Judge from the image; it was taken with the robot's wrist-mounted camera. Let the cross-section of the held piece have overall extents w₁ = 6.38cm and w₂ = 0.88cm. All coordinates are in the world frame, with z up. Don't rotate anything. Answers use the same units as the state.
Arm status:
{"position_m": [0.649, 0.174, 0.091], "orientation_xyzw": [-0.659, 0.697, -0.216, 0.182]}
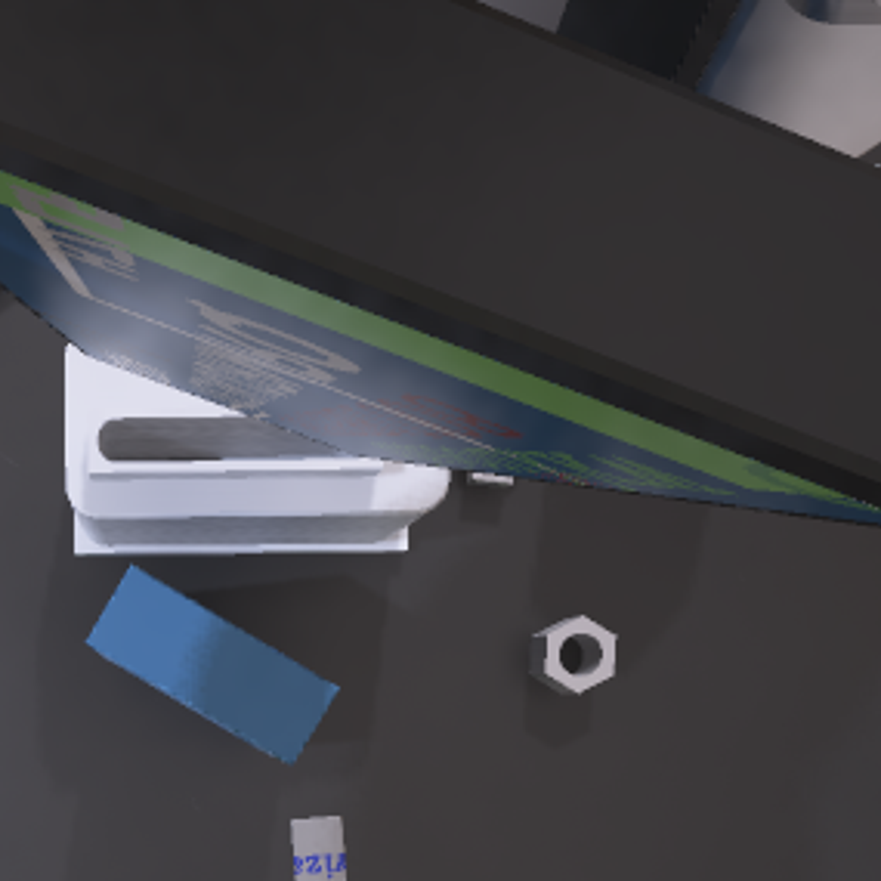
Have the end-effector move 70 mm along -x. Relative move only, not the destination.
[-0.070, 0.000, 0.000]
